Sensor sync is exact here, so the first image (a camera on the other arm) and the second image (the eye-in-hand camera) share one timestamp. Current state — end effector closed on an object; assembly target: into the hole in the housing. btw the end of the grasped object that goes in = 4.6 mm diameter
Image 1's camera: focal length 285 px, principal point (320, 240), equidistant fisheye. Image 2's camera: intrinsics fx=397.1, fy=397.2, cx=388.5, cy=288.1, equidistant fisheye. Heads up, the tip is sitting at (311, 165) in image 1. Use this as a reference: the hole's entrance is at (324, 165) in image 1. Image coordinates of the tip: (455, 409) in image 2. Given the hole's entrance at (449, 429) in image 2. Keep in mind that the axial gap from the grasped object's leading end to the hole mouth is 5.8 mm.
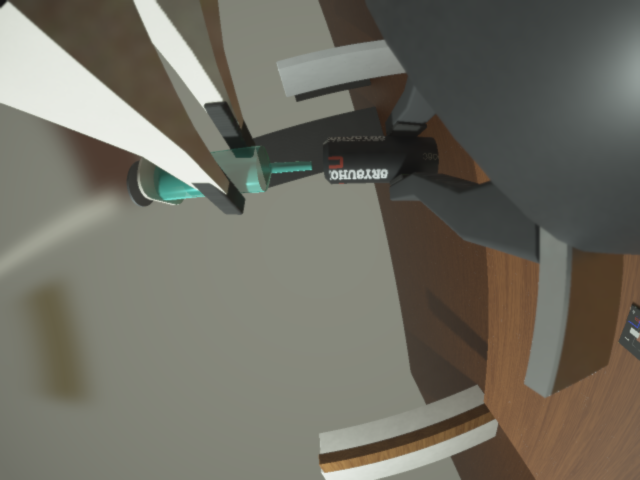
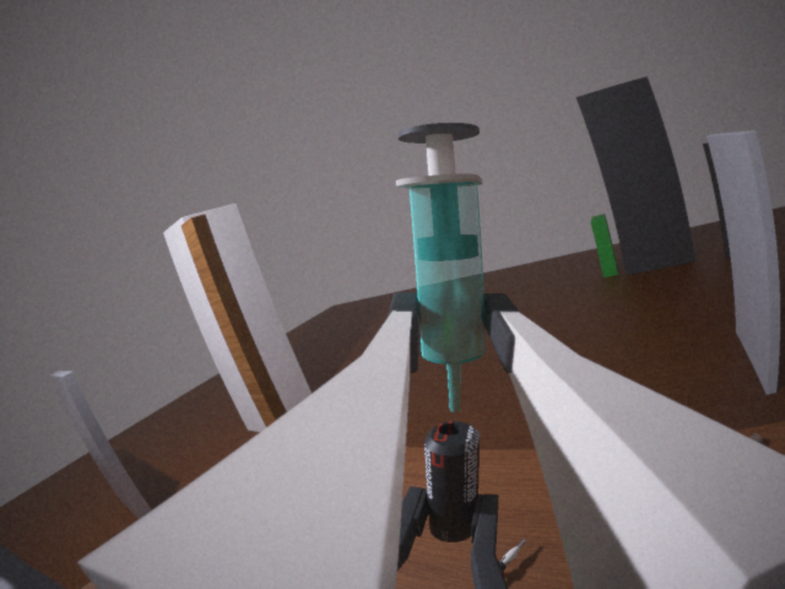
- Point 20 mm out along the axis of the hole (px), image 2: (447, 376)
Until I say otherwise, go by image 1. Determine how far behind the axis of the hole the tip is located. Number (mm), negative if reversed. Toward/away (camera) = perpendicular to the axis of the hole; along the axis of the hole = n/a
3.8
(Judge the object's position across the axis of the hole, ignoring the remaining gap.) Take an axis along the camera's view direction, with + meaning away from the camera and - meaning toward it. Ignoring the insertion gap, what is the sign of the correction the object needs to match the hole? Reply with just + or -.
-
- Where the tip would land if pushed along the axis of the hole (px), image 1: (325, 164)
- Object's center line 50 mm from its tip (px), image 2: (448, 263)
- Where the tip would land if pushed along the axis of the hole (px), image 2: (455, 424)
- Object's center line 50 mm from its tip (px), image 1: (205, 174)
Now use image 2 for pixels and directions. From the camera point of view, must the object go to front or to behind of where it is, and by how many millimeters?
To front, 3.2 mm
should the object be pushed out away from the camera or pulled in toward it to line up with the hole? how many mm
pulled in toward the camera, 3.2 mm
